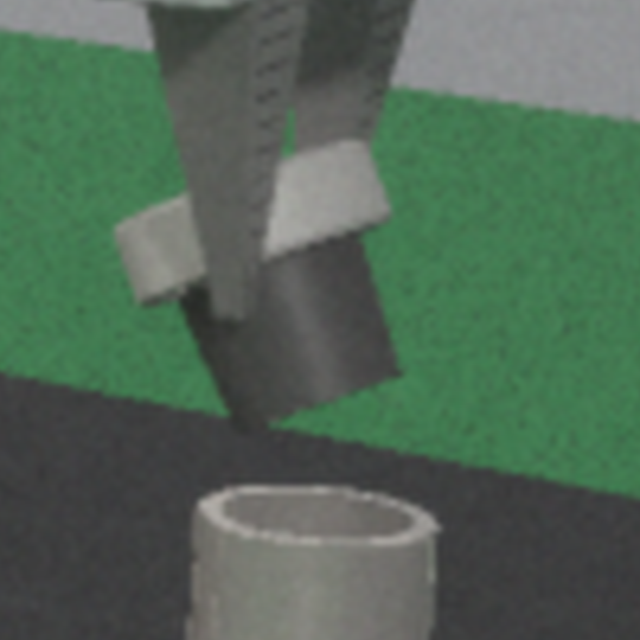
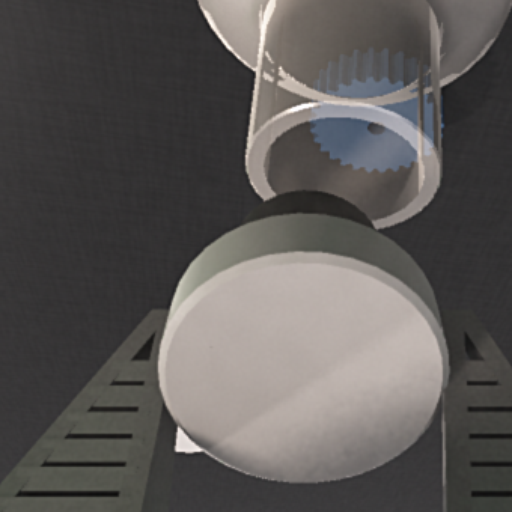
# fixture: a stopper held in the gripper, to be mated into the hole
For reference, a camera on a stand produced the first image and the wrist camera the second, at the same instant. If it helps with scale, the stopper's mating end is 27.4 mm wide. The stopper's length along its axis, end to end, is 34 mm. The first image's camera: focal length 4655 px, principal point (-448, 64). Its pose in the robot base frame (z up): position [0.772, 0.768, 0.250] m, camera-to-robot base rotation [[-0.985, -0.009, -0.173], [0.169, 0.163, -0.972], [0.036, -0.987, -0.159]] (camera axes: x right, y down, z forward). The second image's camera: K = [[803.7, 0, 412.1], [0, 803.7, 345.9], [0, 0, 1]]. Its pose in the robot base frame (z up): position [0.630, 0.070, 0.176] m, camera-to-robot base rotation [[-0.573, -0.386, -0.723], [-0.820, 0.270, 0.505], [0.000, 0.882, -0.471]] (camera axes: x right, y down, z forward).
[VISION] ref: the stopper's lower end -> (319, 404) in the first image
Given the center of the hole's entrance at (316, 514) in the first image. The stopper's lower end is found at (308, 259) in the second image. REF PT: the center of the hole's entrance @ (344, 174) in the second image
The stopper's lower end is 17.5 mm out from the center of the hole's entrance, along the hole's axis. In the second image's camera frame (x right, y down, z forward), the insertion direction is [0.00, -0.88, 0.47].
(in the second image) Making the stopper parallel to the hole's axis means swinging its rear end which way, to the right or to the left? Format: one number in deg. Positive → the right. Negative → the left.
-2
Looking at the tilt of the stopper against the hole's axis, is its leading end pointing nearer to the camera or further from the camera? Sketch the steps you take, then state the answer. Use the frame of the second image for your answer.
If it were straight, the stopper would be seen about 56° from end-on
It's seen about 29° from end-on
Its rear end leans 56 - 29 = 27° nearer to the camera, so its leading end points further from the camera
So: Further
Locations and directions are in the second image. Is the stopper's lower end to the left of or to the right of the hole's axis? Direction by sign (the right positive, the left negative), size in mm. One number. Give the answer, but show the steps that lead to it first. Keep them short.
Leading end at (308, 259), hole at (344, 174)
Gap along the axis ≈ 17.5 mm
Pushed straight in, it lands at (314, 177)
Its miss has a component of 29.9 px to the left
Scale that way ≈ 5.71 px/mm
Offset = 29.9 / 5.71 = 5.2 mm
So: -5.2
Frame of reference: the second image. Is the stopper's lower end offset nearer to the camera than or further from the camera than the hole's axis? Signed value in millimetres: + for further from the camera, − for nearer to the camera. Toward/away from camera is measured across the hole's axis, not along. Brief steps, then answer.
The second image: leading end at (308, 259), hole at (344, 174)
The first image: leading end at (319, 404), hole at (316, 514)
Let g be the gap along the axis, d the offset away from the second image's camera, and s the offset to the right in the second image
s ≈ -5.2 mm
In the second image it looks 14.3 mm out along the axis: 0.77 g + 0.64 d + 0.02 s = 14.3
In the first image it looks -0.6 mm across the axis (right is positive): 0.92 d + 0.38 s = -0.6
Solving: g = 17.5 mm, d = 1.5 mm
So: 1.5
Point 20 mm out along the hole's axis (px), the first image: (325, 379)
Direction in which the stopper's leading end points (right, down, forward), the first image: [0.33, 0.93, -0.13]
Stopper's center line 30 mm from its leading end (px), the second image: (307, 366)
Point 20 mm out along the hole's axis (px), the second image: (339, 269)
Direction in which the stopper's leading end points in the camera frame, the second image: [-0.10, -0.57, 0.81]
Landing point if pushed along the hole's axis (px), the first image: (311, 523)
